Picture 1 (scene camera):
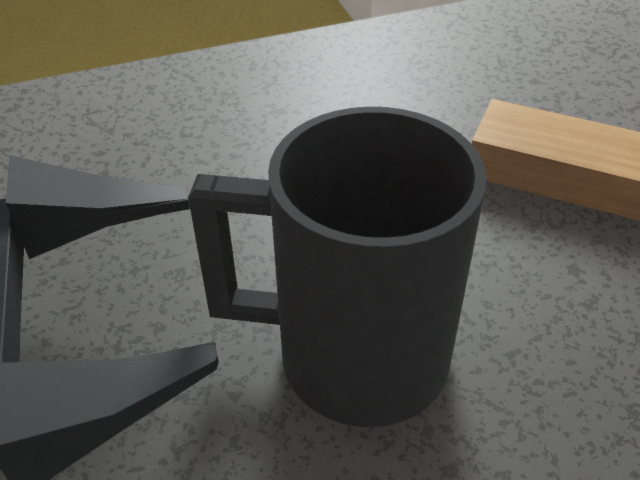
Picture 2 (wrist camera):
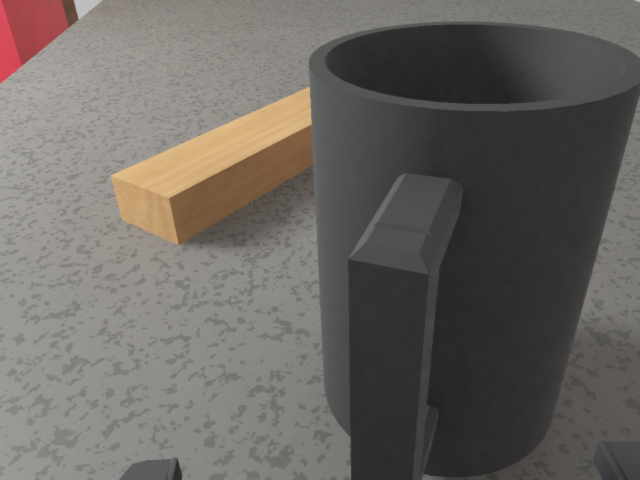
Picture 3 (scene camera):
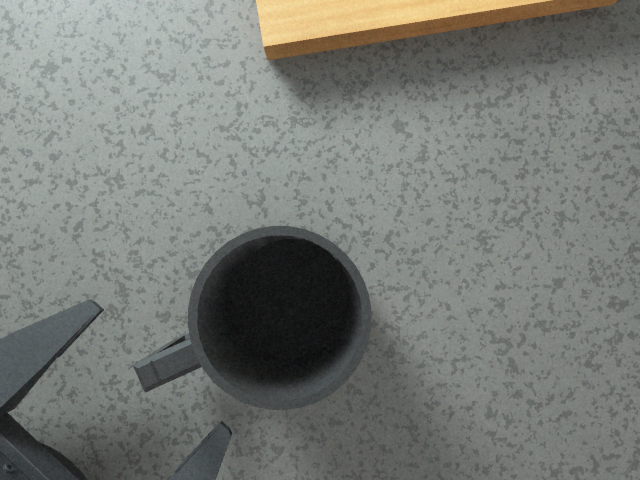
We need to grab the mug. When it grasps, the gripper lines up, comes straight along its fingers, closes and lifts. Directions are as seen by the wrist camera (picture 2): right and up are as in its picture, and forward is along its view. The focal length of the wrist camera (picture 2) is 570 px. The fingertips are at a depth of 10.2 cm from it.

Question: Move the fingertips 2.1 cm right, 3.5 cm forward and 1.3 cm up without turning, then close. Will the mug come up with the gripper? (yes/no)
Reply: yes

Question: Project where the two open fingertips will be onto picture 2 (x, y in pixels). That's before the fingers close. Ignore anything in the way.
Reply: (305, 354) and (613, 341)

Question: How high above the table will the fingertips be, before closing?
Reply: 3.4 cm

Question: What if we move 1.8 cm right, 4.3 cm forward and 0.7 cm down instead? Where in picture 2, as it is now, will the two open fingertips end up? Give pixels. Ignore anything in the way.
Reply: (293, 425) and (585, 413)

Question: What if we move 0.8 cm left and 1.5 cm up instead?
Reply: (134, 380) and (548, 363)
